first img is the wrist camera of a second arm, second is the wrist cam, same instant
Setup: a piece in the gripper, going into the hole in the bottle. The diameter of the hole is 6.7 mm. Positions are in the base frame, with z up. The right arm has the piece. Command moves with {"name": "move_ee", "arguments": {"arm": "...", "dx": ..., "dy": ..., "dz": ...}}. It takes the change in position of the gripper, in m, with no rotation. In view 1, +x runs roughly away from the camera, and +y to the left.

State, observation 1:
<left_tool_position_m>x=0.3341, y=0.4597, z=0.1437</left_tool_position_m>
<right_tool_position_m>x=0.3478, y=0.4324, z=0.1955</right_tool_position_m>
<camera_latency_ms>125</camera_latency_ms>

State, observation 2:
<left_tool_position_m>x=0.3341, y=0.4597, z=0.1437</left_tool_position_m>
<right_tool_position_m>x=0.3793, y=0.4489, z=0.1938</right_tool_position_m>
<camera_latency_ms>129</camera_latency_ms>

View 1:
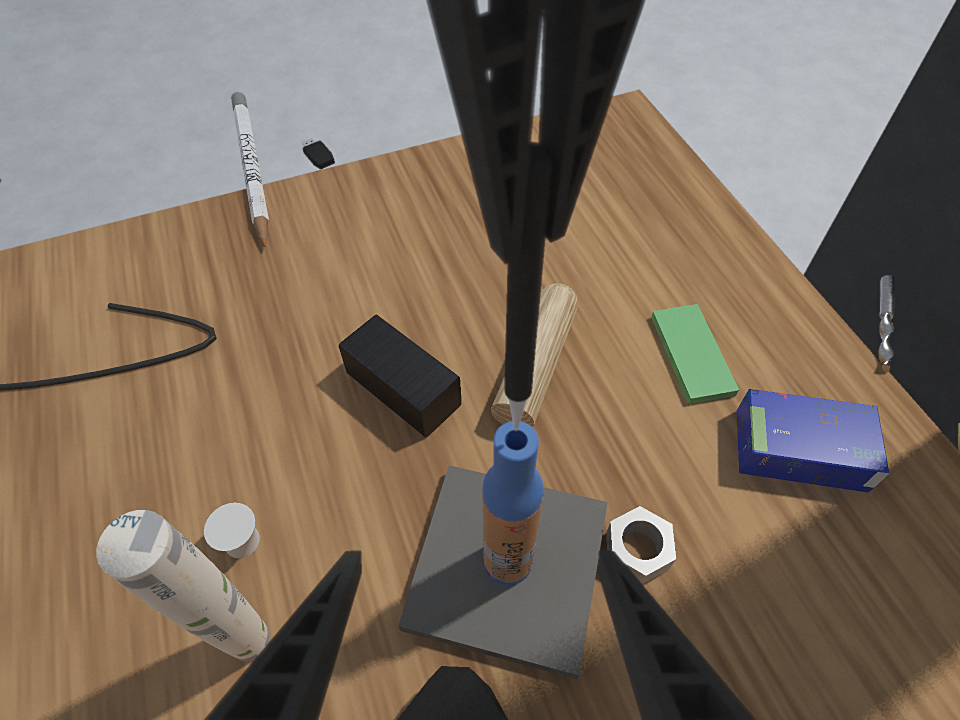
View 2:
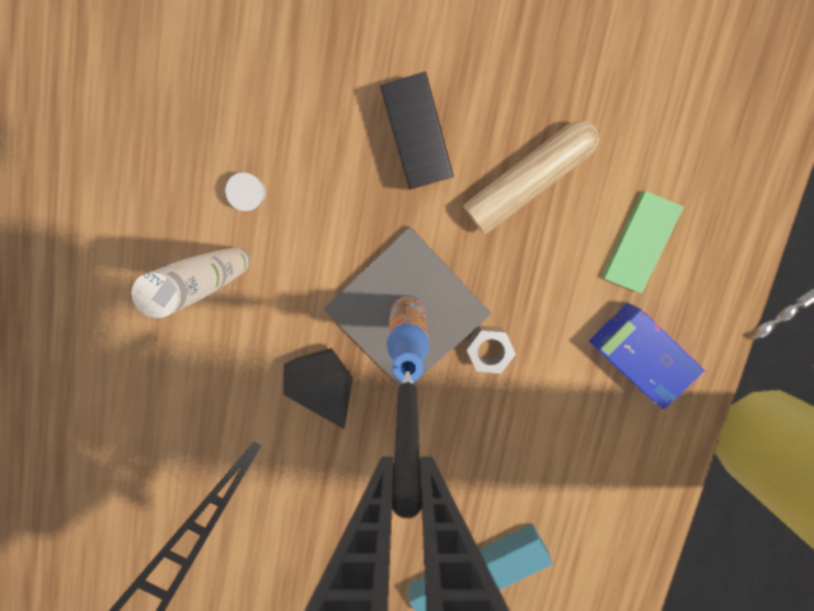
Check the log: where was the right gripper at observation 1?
x=0.3478, y=0.4324, z=0.1955
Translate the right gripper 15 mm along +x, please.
{"name": "move_ee", "arguments": {"arm": "right", "dx": 0.0150, "dy": 0.0000, "dz": 0.0000}}
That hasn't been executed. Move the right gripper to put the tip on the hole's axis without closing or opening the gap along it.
{"name": "move_ee", "arguments": {"arm": "right", "dx": -0.0001, "dy": -0.0003, "dz": 0.0000}}
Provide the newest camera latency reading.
129 ms
